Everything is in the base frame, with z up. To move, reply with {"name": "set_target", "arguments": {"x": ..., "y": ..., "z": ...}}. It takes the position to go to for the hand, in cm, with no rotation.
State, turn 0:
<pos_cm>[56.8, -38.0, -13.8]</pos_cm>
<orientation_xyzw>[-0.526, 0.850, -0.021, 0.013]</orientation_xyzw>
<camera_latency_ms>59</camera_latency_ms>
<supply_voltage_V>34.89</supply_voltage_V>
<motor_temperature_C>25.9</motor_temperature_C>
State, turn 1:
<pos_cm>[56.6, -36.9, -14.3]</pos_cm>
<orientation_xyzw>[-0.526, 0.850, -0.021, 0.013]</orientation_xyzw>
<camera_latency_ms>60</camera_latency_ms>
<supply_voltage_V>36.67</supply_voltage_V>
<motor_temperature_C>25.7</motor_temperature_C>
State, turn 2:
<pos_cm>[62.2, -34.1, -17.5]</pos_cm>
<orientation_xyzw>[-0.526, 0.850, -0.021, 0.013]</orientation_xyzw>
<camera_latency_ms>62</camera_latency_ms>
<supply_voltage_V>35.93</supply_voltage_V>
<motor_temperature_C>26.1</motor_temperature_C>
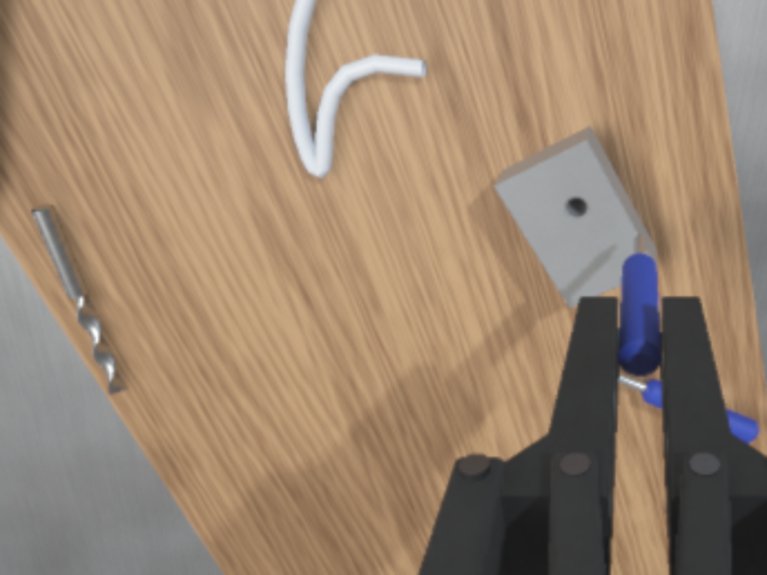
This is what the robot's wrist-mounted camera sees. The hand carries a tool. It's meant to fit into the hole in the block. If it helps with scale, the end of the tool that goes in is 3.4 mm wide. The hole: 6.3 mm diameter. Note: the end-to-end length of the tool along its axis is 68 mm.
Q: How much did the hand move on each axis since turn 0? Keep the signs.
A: [5.4, 3.9, -3.7]

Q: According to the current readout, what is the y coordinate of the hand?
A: -34.1 cm

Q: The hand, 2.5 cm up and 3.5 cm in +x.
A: {"name": "set_target", "arguments": {"x": 65.7, "y": -34.1, "z": -15.0}}
